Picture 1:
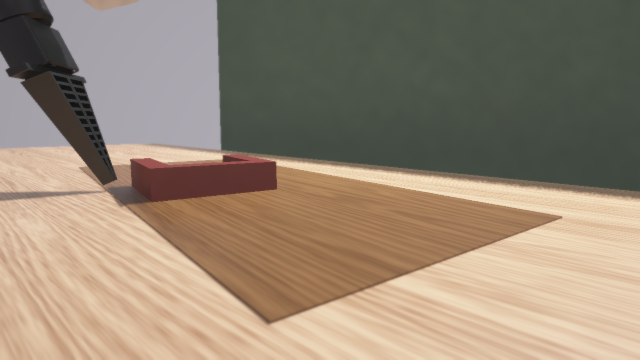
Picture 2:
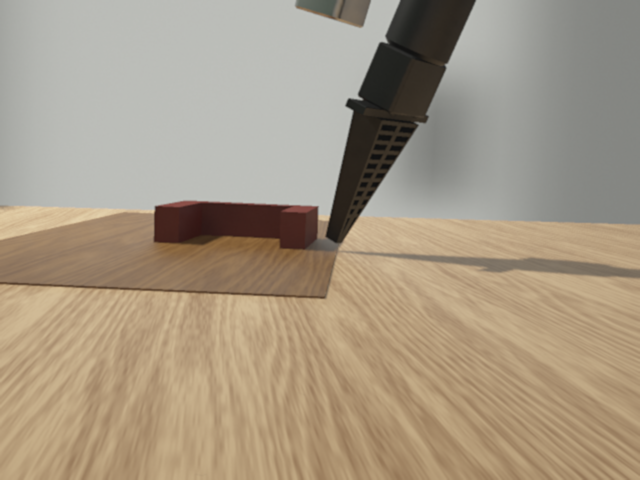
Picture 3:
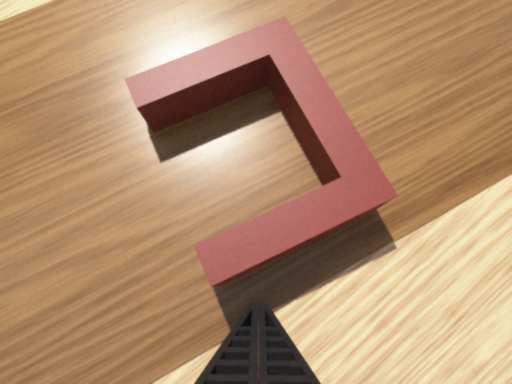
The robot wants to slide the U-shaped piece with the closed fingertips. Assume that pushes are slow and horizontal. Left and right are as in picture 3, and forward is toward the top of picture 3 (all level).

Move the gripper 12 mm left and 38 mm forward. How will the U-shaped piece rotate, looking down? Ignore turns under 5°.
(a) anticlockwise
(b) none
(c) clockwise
c
